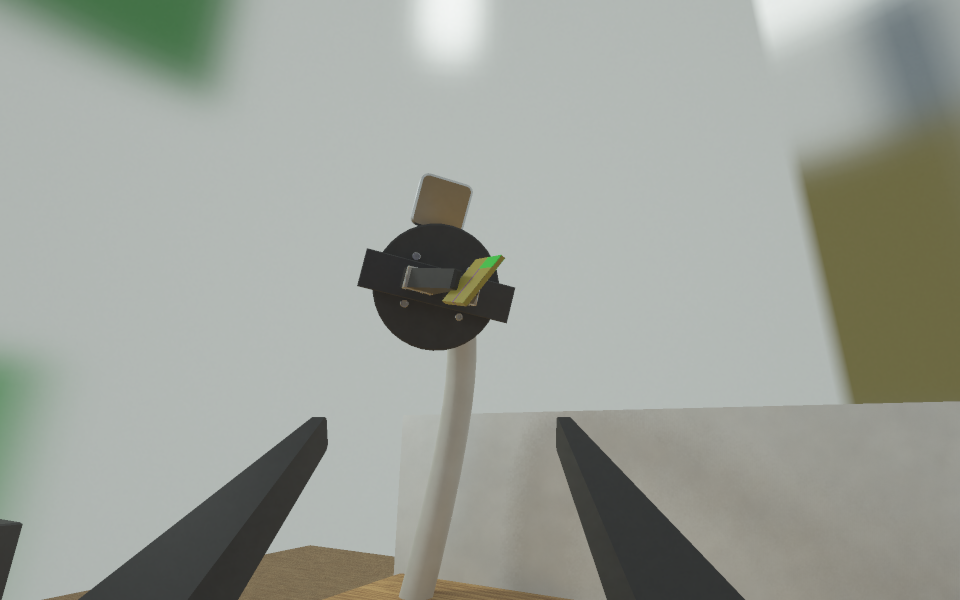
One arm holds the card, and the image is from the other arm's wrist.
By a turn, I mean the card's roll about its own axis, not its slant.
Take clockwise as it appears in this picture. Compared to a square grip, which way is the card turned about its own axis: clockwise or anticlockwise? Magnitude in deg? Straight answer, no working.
clockwise, 26°
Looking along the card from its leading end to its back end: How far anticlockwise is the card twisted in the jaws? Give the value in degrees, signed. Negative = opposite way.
-26
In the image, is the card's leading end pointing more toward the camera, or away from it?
toward
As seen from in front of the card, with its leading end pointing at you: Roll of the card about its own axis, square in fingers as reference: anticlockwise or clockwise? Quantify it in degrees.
clockwise, 26°
